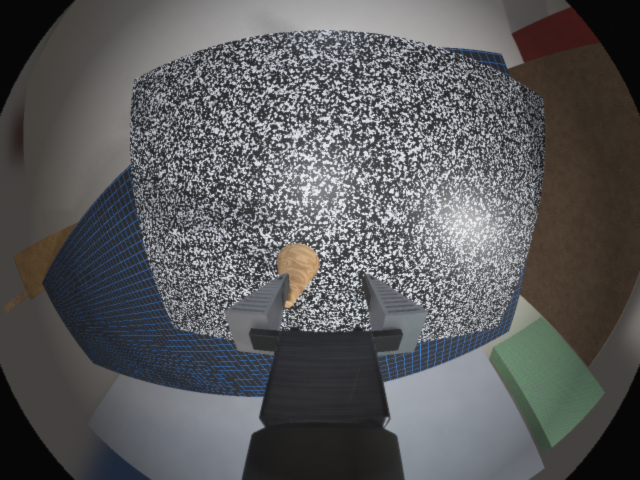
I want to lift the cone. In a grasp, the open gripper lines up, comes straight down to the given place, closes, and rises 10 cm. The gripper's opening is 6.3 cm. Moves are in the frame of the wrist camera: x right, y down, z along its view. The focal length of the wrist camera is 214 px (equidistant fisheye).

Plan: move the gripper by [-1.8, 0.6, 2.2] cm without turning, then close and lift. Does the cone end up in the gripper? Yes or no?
No

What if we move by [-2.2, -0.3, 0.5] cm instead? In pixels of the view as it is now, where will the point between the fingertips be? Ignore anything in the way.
[300, 276]

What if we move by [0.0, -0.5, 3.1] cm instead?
[325, 270]
